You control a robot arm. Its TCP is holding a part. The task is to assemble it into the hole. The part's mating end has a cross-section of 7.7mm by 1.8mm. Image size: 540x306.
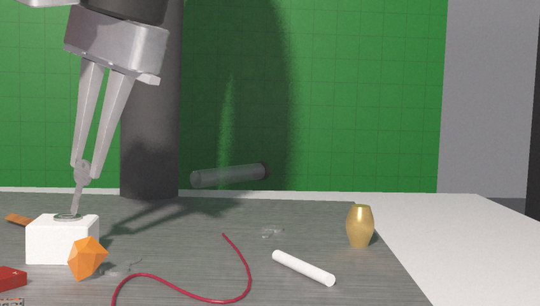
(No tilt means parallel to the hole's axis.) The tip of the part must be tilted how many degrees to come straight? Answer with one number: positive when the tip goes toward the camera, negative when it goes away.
+8°
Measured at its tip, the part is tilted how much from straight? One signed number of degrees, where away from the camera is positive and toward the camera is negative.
+8°
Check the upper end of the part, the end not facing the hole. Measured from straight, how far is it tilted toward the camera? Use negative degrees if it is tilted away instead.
8°
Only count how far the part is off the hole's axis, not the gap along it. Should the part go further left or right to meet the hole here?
left
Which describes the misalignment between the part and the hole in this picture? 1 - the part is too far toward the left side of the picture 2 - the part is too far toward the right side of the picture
2
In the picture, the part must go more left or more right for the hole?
More left
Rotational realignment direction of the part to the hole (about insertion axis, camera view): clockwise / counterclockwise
counterclockwise
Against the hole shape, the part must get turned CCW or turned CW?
CCW
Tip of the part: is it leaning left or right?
Left.
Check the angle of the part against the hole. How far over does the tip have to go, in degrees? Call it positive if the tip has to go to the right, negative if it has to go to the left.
+12°
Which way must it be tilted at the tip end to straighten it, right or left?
right
